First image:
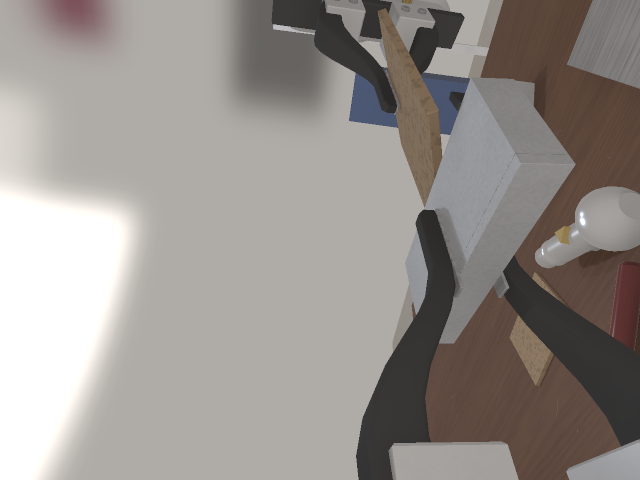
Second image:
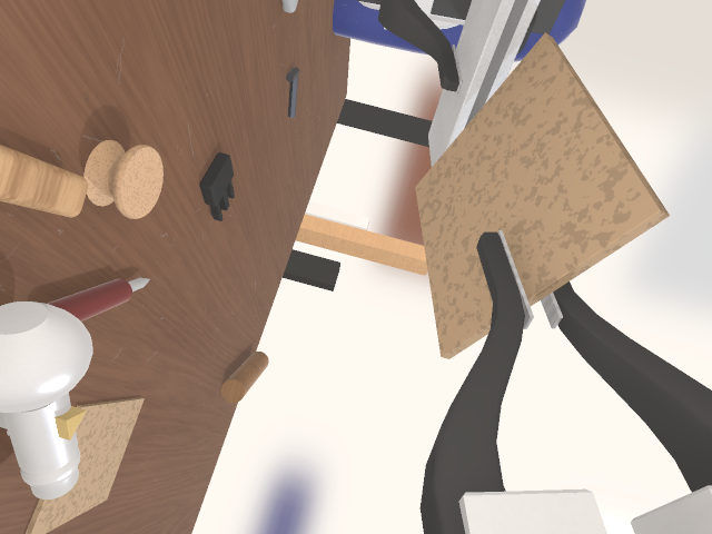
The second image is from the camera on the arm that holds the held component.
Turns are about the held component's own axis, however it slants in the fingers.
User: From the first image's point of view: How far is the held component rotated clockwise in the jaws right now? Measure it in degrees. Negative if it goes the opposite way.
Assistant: -27
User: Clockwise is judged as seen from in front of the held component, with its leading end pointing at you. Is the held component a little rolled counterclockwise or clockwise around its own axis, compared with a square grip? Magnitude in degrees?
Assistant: Counterclockwise, 27 deg
